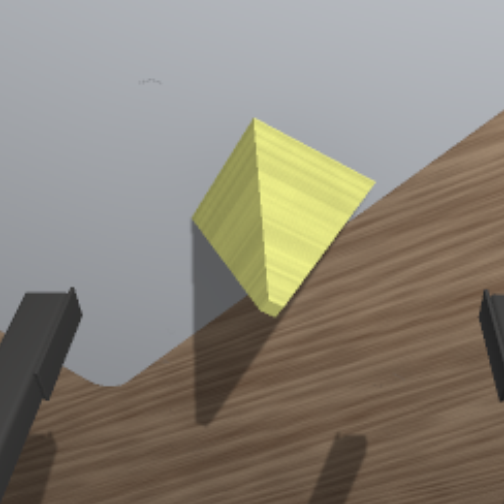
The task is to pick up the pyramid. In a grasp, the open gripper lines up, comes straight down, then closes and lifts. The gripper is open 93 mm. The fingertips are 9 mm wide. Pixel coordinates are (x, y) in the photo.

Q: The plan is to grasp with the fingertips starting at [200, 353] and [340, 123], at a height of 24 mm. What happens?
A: It's held firmly, and lifts cleanly.
